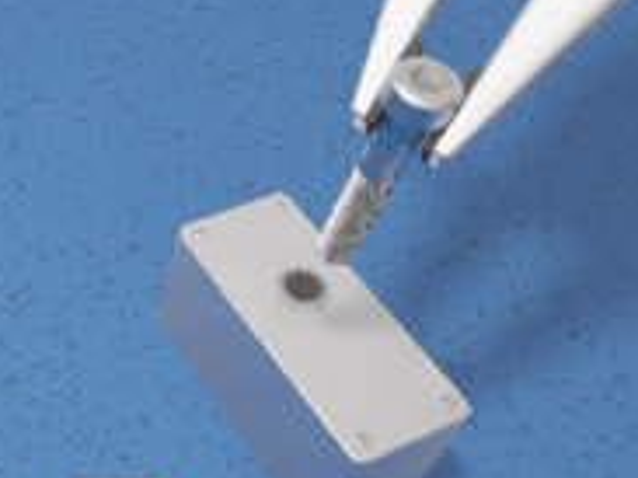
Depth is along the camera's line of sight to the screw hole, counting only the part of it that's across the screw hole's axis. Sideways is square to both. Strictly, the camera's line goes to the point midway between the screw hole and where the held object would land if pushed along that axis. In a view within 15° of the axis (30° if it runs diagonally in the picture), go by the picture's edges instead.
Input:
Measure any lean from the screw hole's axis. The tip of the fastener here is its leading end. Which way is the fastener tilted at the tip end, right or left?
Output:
Left

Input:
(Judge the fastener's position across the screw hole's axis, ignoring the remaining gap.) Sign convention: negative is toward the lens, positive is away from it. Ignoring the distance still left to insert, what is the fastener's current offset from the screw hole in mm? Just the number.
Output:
-12

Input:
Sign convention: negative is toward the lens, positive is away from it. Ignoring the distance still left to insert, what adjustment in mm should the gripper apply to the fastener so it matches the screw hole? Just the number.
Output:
12

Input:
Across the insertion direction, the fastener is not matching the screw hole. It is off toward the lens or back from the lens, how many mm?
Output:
Toward the lens, 12 mm.
